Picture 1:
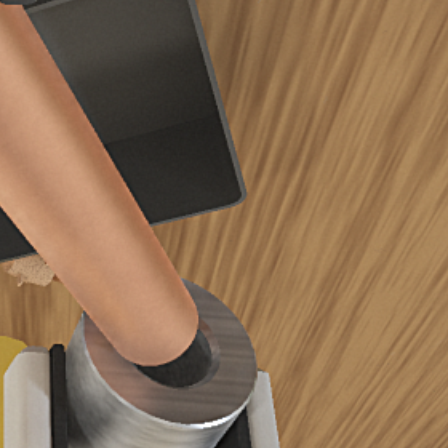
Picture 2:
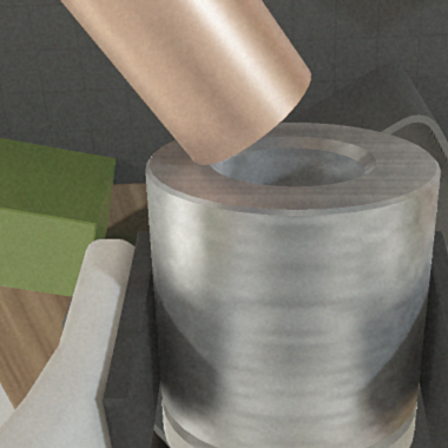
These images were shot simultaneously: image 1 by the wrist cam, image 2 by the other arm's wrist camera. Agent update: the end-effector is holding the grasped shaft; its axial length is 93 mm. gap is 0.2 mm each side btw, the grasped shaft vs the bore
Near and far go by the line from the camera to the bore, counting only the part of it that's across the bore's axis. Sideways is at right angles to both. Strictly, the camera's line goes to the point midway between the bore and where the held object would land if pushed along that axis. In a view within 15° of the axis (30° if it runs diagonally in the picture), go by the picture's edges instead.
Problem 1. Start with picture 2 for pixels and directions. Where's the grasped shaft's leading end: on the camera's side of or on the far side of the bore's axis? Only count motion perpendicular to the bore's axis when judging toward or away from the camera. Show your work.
Picture 2: leading end at (250,114), bore at (292,159)
Picture 1: leading end at (152,322), bore at (170,343)
Let g be the gap along the axis, d the offset away from picture 2's camera, and s the offset to the right in picture 2
s ≈ -4.4 mm
In picture 2 it looks 4.4 mm out along the axis: 0.96 g + 0.3 d + 0.01 s = 4.4
In picture 1 it looks -4.0 mm across the axis (right is positive): -0.55 d + 0.83 s = -4.0
Solving: g = 4.4 mm, d = 0.6 mm
Answer: Far side
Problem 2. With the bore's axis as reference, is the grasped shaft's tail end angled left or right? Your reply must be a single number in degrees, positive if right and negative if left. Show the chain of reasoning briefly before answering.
Leading end at (250,114)
10 mm back along its center line: (189,35)
If it were straight, that would be at (249,12)
The difference has a component of 59.0 px left
At about 10.29 px/mm, that's 59.0 / 10.29 = 5.7 mm
Its tail end leans asin(5.7 / 10) = 35° that way, so its leading end points right
Answer: -35
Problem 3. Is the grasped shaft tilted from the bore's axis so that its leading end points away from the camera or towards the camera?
Away
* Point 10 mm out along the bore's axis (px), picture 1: (190,308)
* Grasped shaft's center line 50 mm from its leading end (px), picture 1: (40,159)
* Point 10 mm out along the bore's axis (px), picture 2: (293,61)
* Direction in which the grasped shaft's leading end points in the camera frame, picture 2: [0.57, 0.66, 0.48]
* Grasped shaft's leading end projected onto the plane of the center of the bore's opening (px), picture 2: (250,157)
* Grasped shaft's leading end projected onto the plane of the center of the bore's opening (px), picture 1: (144,337)
